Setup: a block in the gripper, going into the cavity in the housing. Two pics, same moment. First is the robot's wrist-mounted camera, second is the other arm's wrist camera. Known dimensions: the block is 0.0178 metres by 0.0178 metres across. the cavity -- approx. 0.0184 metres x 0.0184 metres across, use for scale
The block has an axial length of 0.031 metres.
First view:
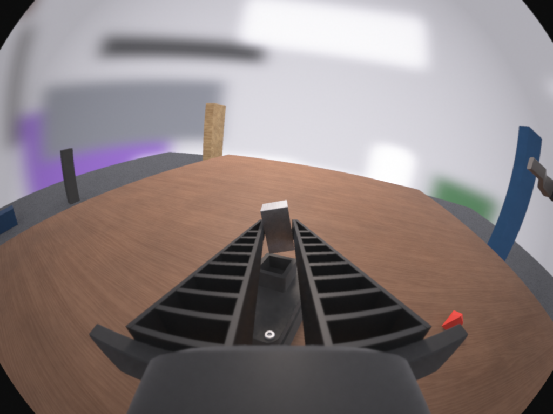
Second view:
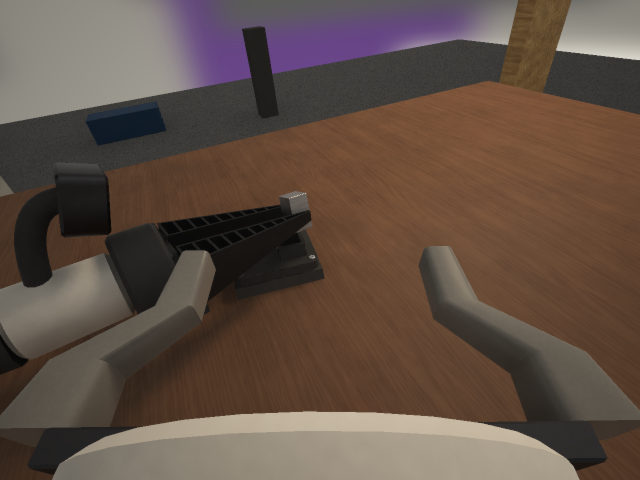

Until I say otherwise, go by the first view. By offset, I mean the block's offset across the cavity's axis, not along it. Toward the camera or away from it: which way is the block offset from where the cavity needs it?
Away
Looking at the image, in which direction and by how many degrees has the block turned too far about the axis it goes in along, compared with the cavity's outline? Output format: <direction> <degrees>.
counterclockwise 23.7
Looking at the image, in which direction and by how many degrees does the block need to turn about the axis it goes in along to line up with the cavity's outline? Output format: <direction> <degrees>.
clockwise 23.7
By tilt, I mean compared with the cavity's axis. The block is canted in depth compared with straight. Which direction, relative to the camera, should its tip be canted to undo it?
Away from the camera
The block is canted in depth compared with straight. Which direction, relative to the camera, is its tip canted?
Toward the camera
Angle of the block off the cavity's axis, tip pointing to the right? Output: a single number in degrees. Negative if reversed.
9.0
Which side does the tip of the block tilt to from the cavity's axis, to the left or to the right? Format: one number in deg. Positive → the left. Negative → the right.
-9.0
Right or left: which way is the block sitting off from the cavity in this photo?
right
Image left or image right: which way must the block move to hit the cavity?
Image left
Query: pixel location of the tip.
(281, 246)
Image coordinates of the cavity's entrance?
(275, 264)
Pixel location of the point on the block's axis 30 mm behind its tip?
(274, 207)
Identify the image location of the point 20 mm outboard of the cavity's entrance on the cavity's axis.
(274, 239)
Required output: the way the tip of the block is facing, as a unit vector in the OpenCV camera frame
[0.17, 0.95, 0.26]
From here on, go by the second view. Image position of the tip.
(299, 228)
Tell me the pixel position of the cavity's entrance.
(289, 239)
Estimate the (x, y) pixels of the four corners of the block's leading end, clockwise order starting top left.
(285, 229), (301, 223), (312, 226), (295, 233)
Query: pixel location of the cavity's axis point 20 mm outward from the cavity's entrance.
(285, 220)
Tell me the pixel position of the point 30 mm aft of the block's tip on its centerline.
(292, 196)
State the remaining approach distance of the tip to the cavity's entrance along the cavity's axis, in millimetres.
9.7 mm
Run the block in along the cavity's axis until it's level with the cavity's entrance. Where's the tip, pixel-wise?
(300, 237)
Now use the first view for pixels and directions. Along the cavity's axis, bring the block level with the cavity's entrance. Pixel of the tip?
(281, 257)
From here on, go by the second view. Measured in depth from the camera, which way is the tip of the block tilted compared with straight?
Toward the camera
